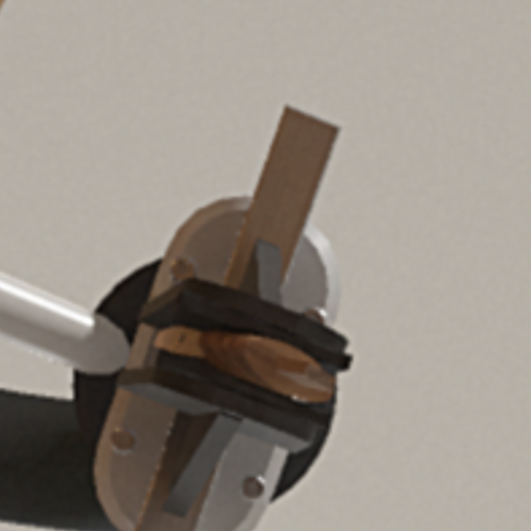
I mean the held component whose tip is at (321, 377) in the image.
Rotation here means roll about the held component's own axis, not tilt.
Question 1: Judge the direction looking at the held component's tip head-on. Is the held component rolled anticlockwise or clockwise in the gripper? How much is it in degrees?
clockwise, 7°
